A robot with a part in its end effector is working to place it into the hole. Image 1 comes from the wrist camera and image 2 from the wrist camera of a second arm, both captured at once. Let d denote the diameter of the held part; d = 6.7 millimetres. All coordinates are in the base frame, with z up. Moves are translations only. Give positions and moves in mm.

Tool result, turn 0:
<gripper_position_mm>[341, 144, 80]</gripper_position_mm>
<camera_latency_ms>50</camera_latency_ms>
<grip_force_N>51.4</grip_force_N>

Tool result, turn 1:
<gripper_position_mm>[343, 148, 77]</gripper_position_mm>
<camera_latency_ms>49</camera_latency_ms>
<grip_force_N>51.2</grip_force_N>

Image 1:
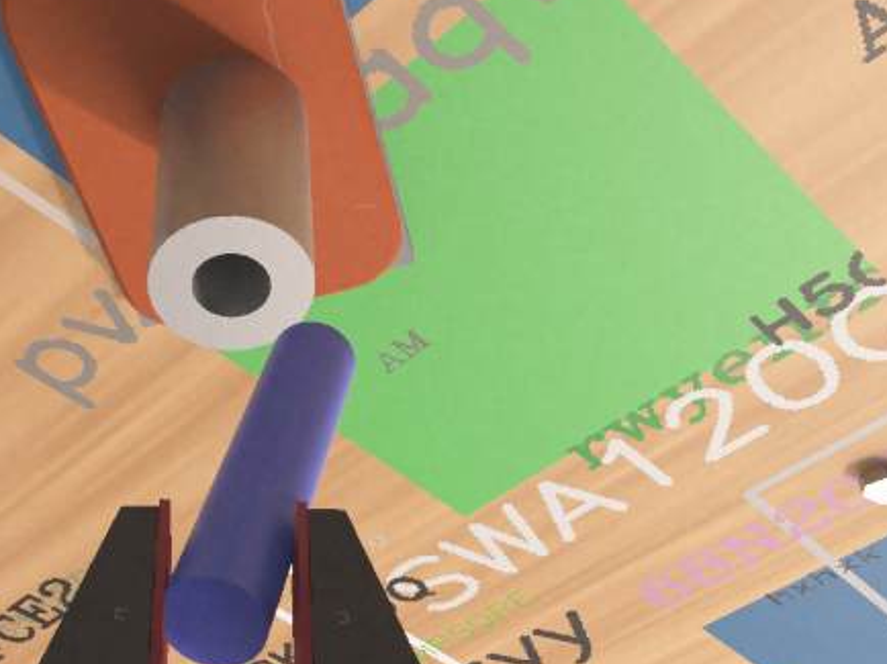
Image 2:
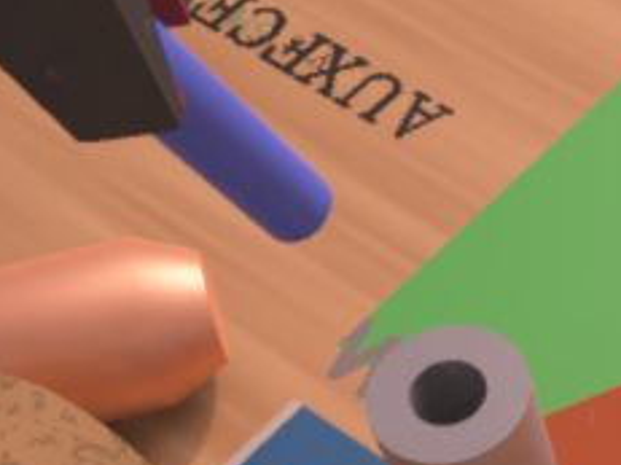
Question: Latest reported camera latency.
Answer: 49 ms
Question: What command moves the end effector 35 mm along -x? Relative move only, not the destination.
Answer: [-35, 0, 0]
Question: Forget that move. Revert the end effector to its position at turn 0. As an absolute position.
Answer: [341, 144, 80]
